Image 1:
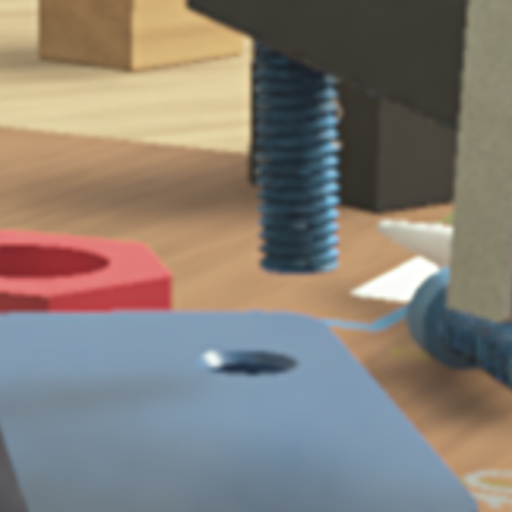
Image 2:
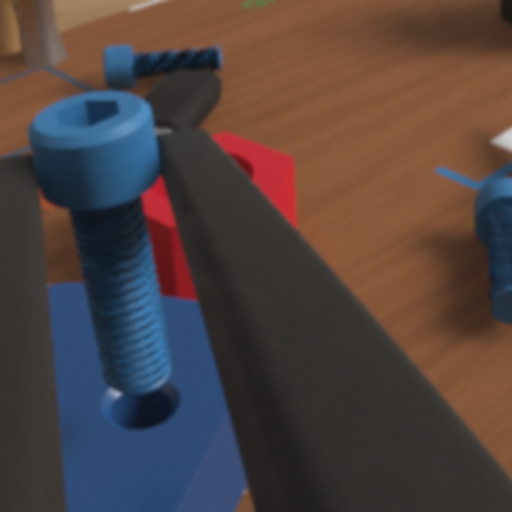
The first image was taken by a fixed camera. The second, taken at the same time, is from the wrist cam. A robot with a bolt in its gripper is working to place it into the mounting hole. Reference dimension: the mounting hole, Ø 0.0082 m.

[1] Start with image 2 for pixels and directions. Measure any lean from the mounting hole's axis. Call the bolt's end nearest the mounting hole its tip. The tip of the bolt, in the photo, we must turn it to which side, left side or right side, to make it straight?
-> left
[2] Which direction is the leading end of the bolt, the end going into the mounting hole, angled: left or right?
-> right
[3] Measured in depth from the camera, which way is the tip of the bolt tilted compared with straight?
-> Toward the camera
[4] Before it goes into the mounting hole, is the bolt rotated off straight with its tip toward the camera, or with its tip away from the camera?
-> It's rotated with its tip toward the camera.
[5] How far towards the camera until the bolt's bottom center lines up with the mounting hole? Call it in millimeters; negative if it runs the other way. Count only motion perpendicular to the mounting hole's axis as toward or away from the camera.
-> -7
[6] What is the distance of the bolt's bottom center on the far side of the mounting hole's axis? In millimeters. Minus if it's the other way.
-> -7
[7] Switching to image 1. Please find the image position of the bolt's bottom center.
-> [298, 267]
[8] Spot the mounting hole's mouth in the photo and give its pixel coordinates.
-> [247, 362]
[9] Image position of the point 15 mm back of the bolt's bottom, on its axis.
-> [295, 111]
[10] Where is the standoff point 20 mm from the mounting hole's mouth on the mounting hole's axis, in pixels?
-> [251, 162]
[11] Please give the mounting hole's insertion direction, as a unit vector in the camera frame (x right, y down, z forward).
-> [-0.05, 0.95, 0.31]
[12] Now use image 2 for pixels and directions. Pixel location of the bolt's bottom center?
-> [137, 374]
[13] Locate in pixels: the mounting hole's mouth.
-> [140, 402]
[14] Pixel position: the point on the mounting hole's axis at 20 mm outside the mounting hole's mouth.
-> [122, 275]
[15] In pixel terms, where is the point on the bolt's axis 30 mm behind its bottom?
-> [92, 138]
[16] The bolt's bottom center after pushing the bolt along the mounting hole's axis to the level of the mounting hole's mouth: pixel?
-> [147, 441]
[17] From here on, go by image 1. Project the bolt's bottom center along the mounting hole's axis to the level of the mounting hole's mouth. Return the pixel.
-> [295, 377]
